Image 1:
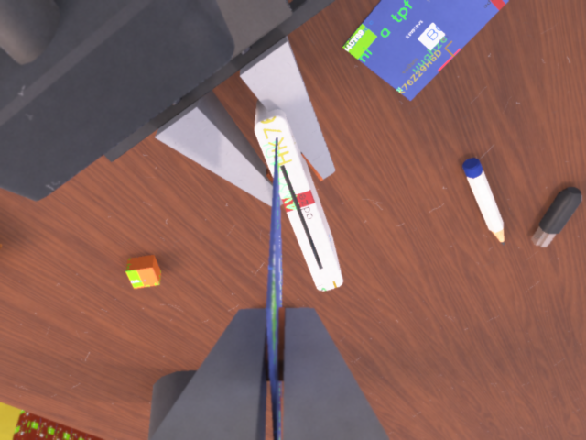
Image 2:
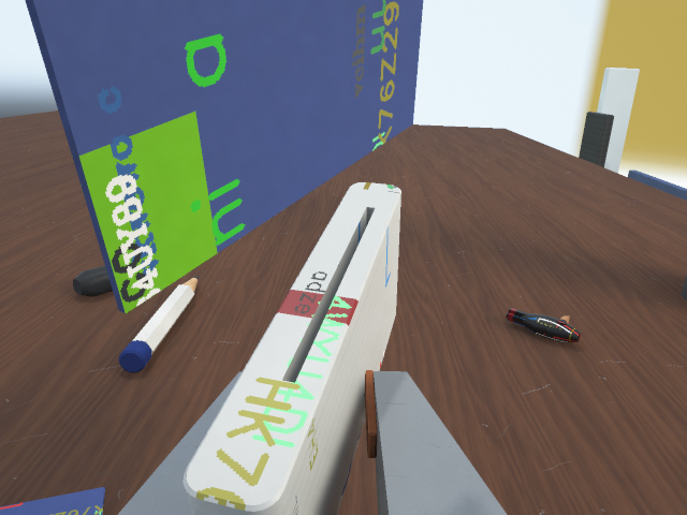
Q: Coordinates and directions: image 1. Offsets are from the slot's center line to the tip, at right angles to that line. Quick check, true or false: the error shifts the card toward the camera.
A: True
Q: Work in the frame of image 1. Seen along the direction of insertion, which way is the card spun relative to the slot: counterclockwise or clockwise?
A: It's spun clockwise.
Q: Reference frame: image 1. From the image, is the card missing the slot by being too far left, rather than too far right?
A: Yes
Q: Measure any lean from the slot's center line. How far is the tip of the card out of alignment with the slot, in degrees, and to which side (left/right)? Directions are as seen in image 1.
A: 2 degrees, right
